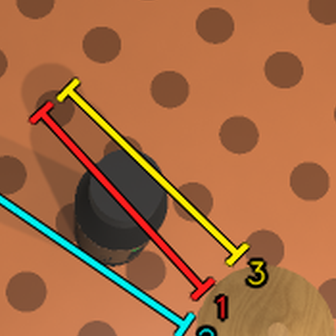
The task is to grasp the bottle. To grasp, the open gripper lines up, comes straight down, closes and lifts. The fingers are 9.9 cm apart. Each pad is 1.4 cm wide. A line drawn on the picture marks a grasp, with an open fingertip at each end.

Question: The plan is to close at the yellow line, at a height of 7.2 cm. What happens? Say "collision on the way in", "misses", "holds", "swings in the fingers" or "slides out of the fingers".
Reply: slides out of the fingers
